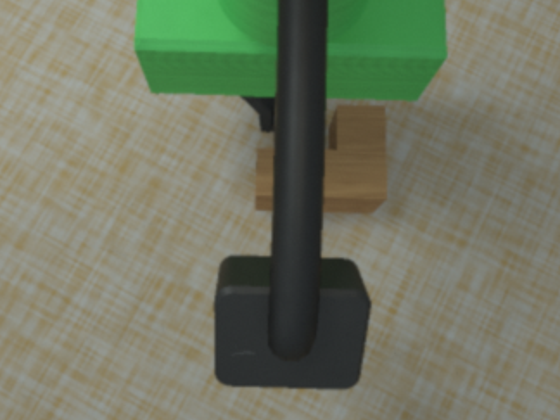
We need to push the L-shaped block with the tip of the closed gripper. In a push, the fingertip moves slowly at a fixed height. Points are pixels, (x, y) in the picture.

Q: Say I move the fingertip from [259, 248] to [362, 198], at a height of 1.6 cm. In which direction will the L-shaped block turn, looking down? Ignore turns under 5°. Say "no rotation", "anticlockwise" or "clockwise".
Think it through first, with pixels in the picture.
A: In the picture, it goes mostly right.
The center of mass is at [328, 170].
The push's line passes below the center of mass.
Pushing right, below the center of mass, turns it counterclockwise.
Answer: anticlockwise
